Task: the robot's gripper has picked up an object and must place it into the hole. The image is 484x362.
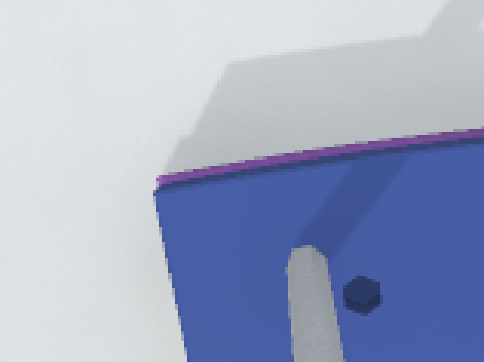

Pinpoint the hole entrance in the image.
x=362, y=295
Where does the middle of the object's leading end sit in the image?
x=305, y=262
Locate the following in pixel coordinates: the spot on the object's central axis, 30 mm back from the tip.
x=315, y=332
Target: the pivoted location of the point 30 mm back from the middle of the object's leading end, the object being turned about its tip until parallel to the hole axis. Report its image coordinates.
x=299, y=305
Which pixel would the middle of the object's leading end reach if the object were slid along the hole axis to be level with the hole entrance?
x=306, y=261
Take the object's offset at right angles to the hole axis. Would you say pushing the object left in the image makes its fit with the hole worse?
Yes
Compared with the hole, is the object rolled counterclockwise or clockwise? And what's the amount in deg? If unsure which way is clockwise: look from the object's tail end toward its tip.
clockwise, 23°
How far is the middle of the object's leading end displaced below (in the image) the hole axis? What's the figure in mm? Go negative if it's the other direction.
-6.2
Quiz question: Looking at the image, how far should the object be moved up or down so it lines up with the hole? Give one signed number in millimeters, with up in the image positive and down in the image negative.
-6.2 mm
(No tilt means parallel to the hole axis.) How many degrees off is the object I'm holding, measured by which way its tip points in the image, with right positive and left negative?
-4°
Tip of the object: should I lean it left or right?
Right.
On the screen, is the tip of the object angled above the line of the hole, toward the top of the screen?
Yes
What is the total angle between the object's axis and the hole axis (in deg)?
9°
